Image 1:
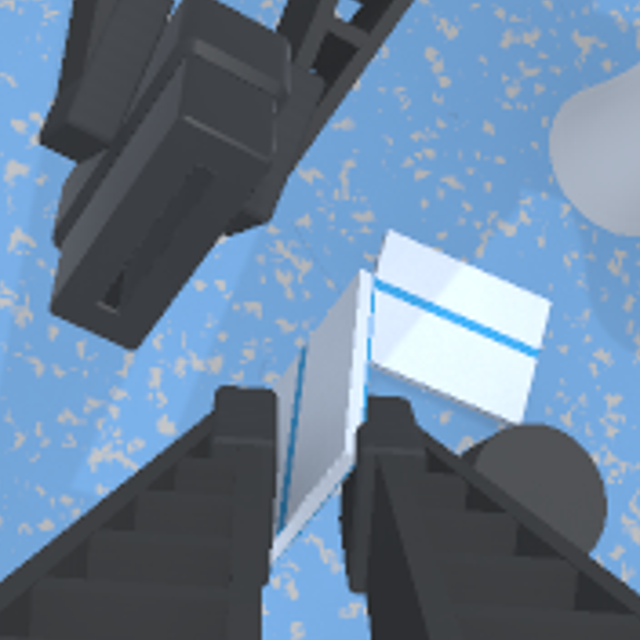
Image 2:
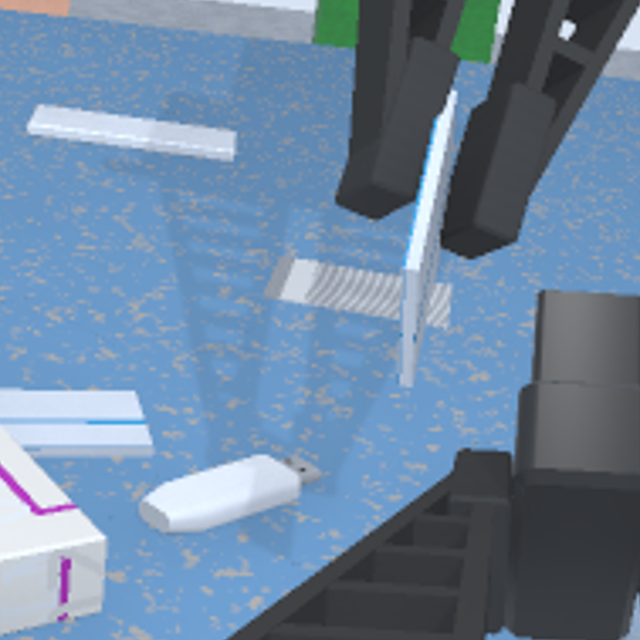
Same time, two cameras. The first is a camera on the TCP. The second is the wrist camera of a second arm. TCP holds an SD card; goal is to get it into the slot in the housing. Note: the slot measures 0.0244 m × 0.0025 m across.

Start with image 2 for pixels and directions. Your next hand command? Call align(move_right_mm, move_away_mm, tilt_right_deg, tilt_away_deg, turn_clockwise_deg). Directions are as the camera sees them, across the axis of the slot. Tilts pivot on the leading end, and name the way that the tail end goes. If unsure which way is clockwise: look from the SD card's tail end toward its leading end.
align(22.2, 0.8, -4, 0, 3)
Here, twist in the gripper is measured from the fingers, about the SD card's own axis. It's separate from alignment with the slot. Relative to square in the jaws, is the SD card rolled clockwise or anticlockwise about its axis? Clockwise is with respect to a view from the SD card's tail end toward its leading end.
clockwise
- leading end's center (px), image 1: [318, 339]
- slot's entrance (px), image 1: [156, 241]
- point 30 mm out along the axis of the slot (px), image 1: [133, 411]
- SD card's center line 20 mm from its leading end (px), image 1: [305, 450]
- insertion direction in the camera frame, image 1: [0.03, -0.62, 0.78]
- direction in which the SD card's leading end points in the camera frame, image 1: [0.10, -0.59, 0.80]
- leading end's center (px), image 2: [407, 330]
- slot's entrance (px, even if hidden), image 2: [581, 379]
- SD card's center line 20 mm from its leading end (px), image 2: [431, 216]
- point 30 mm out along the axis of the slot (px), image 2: [586, 205]
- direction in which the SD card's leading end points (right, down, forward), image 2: [-0.13, 0.81, -0.58]
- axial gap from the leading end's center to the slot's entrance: 5.2 mm
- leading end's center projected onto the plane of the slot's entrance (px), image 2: [403, 363]
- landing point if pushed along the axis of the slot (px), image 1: [318, 312]
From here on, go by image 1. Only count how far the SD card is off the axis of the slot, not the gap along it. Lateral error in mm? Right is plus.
20.3 mm
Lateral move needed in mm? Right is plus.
-20.3 mm
